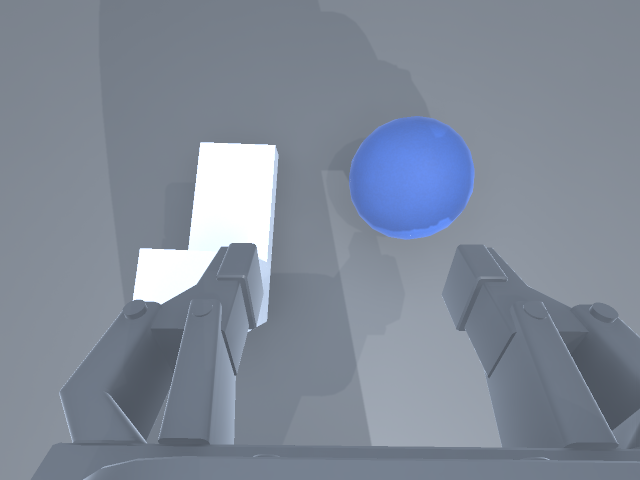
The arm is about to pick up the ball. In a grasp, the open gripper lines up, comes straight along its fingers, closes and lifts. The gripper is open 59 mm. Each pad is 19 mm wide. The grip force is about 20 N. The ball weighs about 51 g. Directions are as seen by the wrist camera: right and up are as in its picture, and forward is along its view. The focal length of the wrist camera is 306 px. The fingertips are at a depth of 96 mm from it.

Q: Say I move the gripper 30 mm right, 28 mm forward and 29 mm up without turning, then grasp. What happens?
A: It slips out of the fingers as they lift.

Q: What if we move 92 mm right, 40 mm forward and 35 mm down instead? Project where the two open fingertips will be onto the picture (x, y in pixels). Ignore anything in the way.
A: (485, 340) and (618, 341)

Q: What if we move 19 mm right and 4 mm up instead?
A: (320, 256) and (508, 257)
